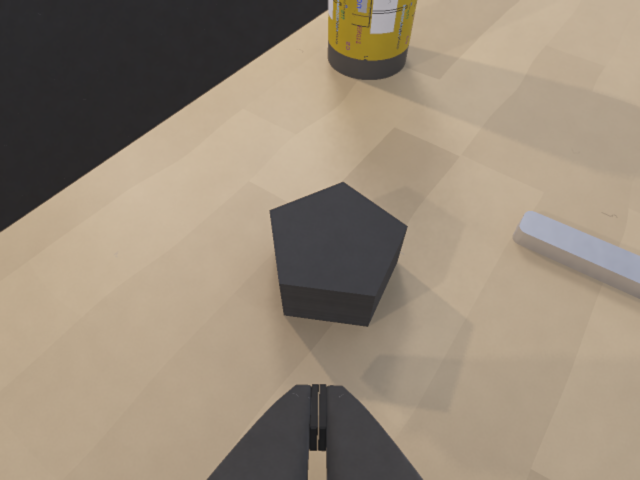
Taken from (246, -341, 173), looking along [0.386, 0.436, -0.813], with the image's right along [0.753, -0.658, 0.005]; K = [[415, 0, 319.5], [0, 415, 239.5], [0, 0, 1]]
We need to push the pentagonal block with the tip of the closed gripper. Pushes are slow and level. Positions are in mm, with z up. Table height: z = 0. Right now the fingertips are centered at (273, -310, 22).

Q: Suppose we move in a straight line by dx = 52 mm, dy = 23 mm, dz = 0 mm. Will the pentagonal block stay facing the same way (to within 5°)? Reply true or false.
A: false
